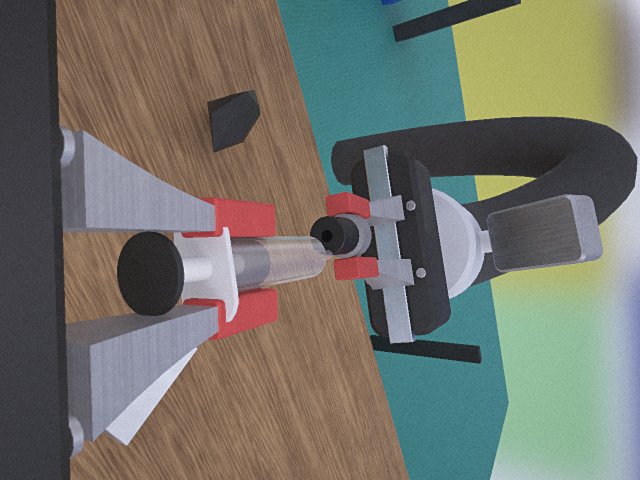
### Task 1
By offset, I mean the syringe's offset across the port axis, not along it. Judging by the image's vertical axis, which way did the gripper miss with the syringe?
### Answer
Down
